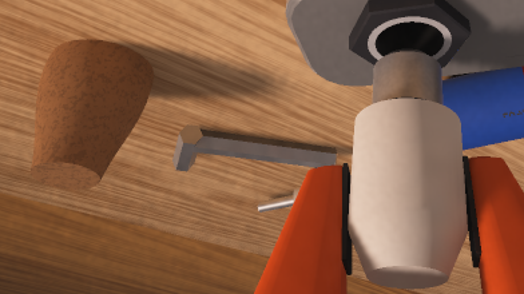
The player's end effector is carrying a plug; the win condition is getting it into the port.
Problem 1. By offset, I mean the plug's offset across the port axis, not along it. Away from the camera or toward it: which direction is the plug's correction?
Toward the camera.

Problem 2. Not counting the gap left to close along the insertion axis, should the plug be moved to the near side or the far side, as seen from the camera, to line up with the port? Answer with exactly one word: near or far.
near

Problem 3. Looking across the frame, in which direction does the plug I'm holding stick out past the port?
To the left.

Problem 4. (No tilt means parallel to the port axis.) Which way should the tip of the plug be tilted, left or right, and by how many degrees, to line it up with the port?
Left, 4 degrees

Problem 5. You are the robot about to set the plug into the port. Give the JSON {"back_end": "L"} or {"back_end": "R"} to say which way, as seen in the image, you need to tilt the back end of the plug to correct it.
{"back_end": "R"}
